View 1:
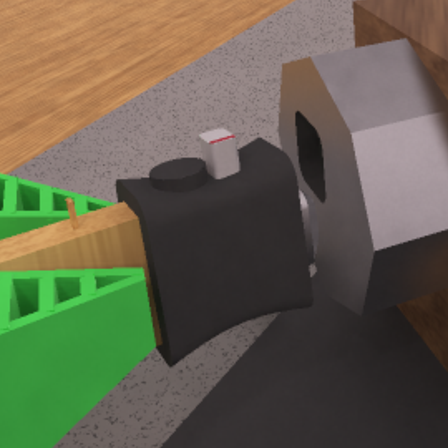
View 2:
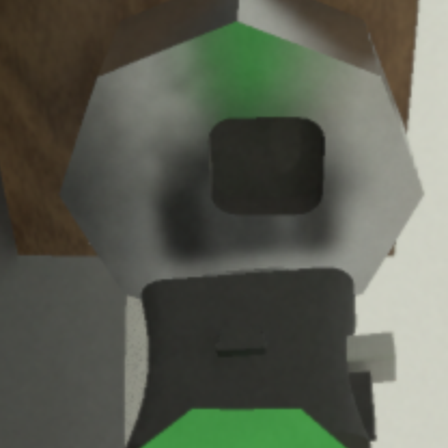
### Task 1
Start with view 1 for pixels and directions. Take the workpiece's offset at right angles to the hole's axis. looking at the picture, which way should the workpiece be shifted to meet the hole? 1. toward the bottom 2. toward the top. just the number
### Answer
2
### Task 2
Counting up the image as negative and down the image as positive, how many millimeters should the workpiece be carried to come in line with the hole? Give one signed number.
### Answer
-13.2 mm
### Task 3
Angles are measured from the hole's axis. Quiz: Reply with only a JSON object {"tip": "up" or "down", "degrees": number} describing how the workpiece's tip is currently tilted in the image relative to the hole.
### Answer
{"tip": "up", "degrees": 4.3}
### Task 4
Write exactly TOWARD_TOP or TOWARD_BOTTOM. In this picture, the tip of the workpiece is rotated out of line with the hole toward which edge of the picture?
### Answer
TOWARD_TOP
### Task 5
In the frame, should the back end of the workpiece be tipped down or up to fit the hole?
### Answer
up
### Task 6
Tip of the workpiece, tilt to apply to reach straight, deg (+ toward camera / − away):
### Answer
7.4°
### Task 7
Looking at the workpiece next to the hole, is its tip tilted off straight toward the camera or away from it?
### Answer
Its tip is tilted off away from the camera.
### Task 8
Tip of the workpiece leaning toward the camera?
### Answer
No
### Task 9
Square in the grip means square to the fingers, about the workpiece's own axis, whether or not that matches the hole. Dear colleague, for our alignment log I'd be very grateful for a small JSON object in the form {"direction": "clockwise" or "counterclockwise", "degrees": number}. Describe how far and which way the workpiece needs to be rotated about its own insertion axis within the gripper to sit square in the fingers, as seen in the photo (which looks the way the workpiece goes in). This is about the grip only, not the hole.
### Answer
{"direction": "clockwise", "degrees": 6.4}
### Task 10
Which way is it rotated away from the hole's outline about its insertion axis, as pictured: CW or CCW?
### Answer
CCW
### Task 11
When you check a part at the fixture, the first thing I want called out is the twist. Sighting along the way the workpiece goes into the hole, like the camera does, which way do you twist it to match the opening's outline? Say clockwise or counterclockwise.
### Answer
clockwise
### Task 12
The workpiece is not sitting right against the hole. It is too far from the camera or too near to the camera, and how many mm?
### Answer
Too near to the camera, by 16.5 mm.
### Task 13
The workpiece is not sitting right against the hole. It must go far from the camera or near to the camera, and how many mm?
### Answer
Far from the camera, by 16.5 mm.
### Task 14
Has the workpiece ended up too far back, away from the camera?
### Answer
No
